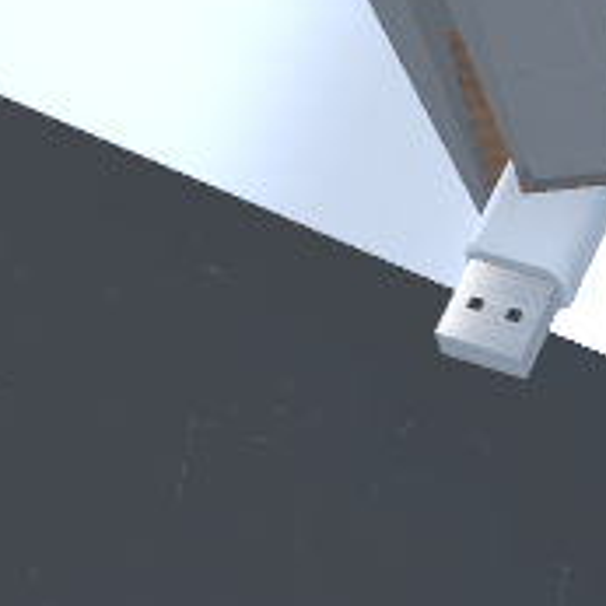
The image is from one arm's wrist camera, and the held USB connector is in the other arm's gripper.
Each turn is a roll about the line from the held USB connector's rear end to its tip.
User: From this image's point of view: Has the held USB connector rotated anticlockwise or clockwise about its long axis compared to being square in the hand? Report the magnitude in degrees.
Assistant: Anticlockwise, 20.6°

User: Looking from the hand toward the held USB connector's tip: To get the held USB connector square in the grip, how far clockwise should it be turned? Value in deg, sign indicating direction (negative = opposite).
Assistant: -20.6

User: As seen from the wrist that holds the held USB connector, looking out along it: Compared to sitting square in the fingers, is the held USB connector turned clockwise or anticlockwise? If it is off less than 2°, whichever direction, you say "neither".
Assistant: Clockwise

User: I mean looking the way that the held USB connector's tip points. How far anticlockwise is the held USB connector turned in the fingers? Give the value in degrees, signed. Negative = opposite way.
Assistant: -20.6
